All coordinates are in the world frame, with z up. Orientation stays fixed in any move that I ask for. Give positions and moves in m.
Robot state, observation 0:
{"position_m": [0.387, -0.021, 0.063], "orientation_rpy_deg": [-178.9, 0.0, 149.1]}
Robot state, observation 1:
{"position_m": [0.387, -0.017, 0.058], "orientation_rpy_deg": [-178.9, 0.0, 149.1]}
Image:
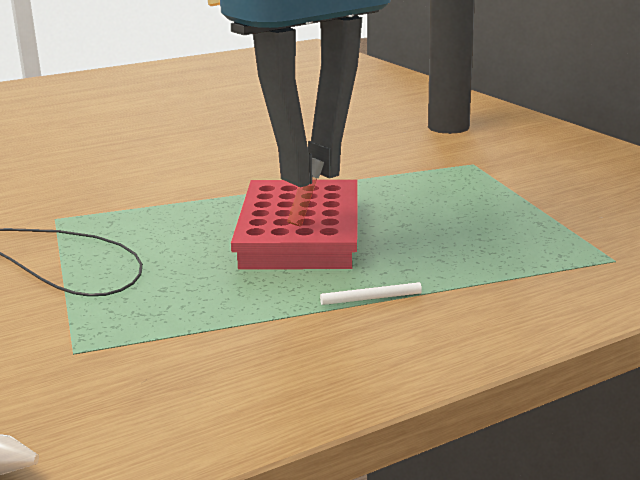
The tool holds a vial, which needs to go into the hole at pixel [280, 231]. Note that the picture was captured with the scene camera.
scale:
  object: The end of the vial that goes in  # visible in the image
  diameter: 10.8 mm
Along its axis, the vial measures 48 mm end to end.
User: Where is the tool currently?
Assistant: [0.387, -0.017, 0.058]
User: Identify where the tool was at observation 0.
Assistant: [0.387, -0.021, 0.063]
